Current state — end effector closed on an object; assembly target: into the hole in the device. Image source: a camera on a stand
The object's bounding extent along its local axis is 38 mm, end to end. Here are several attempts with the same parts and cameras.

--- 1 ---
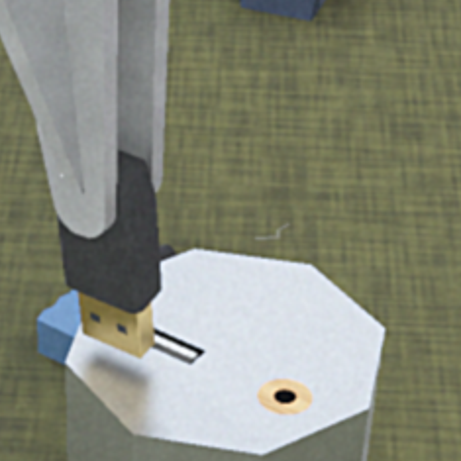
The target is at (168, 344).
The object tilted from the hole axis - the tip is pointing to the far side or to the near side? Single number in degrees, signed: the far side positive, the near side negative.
6
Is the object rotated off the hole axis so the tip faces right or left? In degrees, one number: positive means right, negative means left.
4
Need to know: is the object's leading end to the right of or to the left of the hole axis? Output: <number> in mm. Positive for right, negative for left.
-8.4
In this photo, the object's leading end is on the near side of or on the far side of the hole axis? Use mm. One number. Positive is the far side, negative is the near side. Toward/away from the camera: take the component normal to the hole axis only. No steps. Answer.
-2.6
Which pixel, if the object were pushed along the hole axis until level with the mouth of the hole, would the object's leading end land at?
(118, 353)

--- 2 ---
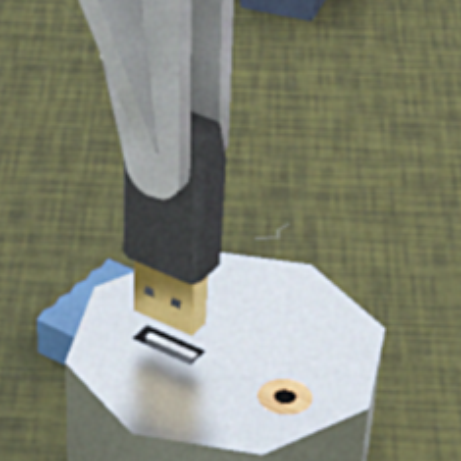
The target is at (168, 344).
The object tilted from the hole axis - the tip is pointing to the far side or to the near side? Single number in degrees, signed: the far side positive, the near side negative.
0
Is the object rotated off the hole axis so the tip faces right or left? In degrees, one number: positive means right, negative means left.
0
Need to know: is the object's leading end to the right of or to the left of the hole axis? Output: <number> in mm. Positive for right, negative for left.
0.0
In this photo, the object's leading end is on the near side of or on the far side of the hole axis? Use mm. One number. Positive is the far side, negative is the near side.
0.0
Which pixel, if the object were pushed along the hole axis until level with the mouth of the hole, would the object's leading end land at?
(168, 344)

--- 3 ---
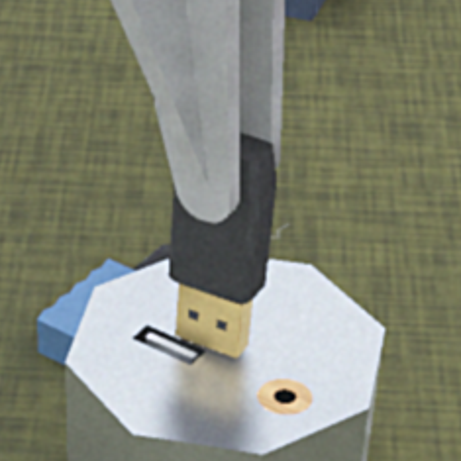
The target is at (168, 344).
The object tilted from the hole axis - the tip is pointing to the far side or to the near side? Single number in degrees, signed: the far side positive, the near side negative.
-3
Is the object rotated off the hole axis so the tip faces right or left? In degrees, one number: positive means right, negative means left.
-2
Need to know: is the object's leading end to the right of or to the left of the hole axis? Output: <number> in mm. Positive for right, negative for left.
7.2
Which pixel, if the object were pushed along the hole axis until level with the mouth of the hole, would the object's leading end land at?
(211, 345)

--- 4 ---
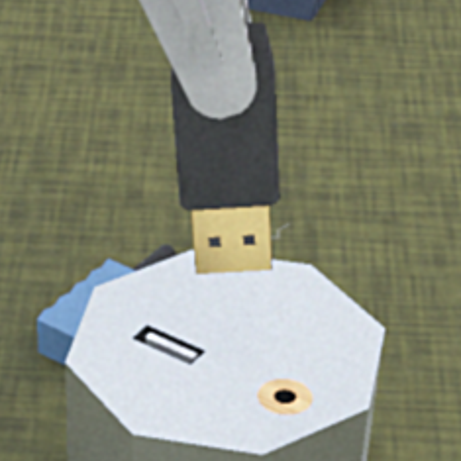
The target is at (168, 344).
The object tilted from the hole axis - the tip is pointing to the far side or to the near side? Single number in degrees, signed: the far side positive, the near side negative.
-8
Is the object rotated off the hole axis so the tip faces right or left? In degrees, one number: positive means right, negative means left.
6
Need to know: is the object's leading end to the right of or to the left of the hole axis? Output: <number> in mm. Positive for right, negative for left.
10.0
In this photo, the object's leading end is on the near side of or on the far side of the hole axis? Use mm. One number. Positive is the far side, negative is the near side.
-8.0
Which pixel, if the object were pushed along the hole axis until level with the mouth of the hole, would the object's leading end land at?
(226, 377)

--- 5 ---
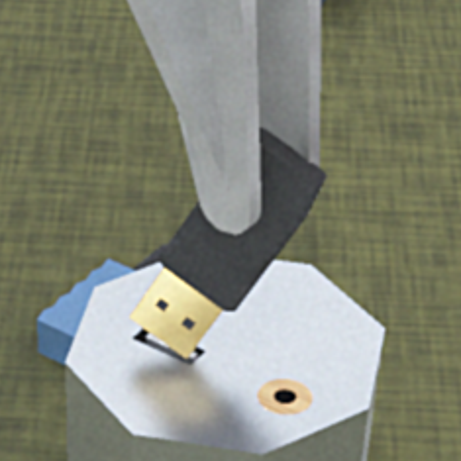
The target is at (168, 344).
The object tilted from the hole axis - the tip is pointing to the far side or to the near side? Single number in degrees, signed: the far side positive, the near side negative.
-7
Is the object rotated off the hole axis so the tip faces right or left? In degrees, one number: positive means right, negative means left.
-30
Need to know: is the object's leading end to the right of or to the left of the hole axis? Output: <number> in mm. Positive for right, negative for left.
-1.4
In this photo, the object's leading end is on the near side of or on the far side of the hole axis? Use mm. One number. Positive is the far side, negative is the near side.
-2.2
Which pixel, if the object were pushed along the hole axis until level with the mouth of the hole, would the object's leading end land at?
(160, 352)

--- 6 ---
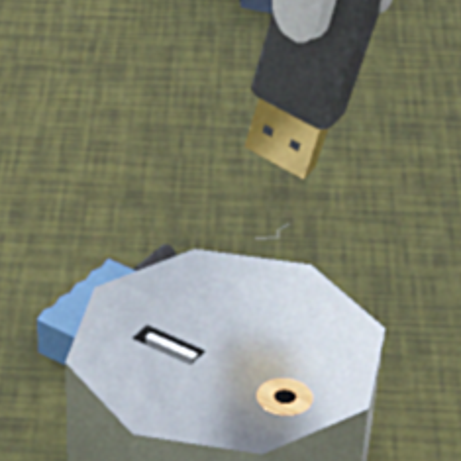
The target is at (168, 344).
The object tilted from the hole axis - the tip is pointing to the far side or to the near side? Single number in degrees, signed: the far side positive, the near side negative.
6
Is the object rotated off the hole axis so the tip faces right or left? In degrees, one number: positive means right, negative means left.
-10
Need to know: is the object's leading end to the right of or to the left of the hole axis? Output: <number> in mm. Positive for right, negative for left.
17.0
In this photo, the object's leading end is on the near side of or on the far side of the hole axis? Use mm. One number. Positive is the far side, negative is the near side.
26.1
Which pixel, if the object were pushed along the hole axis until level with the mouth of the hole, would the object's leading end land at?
(271, 256)

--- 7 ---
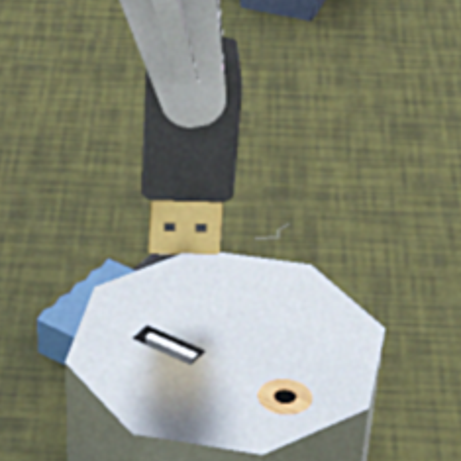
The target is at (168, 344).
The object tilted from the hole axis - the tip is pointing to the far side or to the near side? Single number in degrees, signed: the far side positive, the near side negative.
0
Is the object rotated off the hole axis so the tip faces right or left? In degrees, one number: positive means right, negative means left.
-1
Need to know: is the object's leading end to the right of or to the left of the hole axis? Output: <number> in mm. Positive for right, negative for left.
2.0
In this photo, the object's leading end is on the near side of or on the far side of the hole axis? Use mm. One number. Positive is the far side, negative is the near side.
13.6
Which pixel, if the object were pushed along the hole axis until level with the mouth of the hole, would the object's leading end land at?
(181, 295)

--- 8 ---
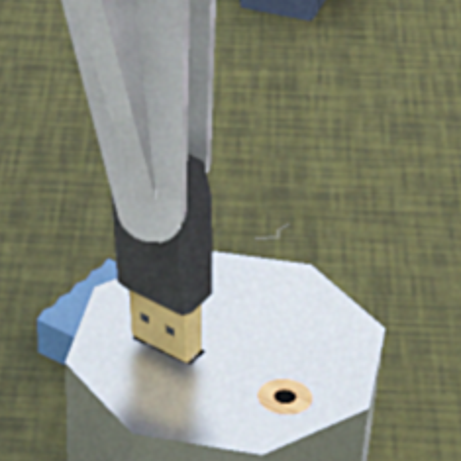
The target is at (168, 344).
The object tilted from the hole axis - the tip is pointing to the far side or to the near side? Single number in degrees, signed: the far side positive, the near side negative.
4
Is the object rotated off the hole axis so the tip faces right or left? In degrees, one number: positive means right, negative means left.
3
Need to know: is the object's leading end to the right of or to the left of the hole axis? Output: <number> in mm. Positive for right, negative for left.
-0.4
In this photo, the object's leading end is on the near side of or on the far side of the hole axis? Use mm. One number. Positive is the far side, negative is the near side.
-1.6
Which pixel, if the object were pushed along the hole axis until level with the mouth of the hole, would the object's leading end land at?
(166, 350)
